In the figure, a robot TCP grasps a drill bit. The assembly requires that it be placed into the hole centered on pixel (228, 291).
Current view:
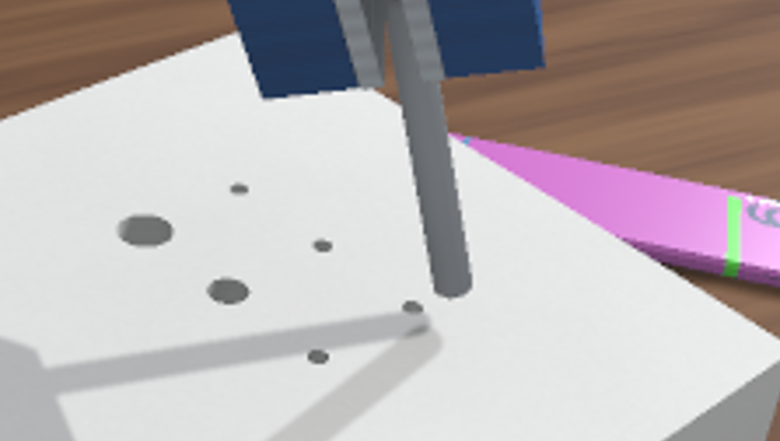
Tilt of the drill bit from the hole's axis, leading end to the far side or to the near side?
near side
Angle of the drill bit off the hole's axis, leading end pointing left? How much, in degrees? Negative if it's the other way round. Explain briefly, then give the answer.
Leading end at [453, 289]
20 mm back along its center line: [416, 75]
If it were straight, that would be at [488, 83]
The difference has a component of 71.5 px left
At about 12.84 px/mm, that's 71.5 / 12.84 = 5.6 mm
Its upper end leans asin(5.6 / 20) = 16° that way, so its leading end points right
So: -16
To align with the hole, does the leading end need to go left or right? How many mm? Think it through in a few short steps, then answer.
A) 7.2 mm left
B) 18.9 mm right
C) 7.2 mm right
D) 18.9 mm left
Leading end at [453, 289], hole at [228, 291]
Gap along the axis ≈ 2.5 mm
Pushed straight in, it lands at [449, 313]
Its miss has a component of 223.3 px right
Scale that way ≈ 11.84 px/mm
Offset = 223.3 / 11.84 = 18.9 mm
So: D
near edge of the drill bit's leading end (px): [453, 300]
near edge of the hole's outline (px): [225, 303]
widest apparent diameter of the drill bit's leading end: 39 px
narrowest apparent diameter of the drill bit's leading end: 20 px
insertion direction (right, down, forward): [-0.08, 0.75, 0.65]
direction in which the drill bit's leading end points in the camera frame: [0.19, 0.80, 0.57]
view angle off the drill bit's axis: 59°
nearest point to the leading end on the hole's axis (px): [229, 267]
